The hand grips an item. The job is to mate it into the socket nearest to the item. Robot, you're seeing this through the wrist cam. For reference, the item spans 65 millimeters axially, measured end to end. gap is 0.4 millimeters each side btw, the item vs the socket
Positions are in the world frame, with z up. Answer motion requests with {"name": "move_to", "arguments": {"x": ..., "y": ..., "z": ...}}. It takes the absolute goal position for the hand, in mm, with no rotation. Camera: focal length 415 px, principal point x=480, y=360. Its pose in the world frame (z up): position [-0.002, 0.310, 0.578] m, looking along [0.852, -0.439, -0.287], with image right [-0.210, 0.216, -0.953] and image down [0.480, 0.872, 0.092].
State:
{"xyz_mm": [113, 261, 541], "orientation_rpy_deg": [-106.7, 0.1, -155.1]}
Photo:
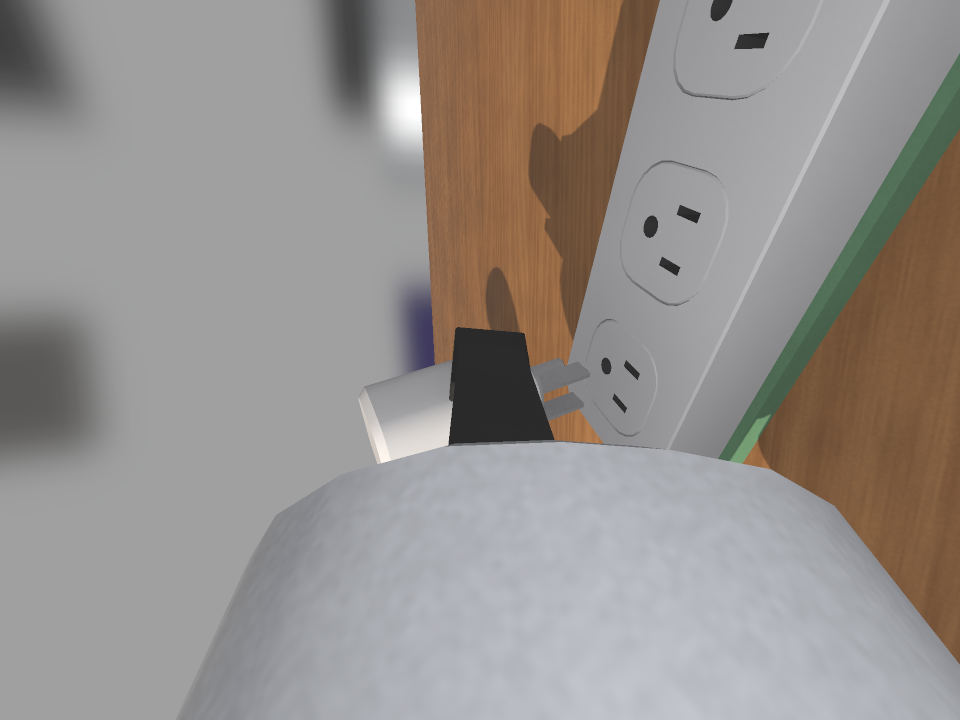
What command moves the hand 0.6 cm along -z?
{"name": "move_to", "arguments": {"x": 113, "y": 261, "z": 535}}
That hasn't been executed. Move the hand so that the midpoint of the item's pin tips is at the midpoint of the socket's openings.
{"name": "move_to", "arguments": {"x": 107, "y": 266, "z": 530}}
